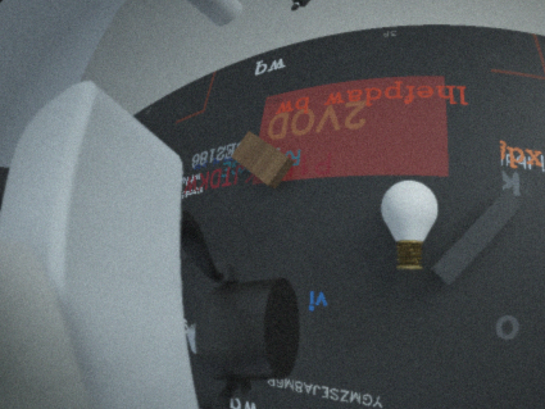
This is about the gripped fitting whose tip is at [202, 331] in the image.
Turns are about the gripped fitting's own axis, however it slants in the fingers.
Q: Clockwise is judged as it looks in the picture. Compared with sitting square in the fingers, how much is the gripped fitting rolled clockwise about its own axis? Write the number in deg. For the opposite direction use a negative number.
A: -17
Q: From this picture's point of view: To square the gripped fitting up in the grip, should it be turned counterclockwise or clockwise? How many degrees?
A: Clockwise, 17 degrees
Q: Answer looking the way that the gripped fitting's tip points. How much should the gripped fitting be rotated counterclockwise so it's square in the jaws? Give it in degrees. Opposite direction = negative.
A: -17
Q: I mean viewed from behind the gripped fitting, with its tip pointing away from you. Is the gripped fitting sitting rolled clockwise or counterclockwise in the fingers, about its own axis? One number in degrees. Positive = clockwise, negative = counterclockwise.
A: -17
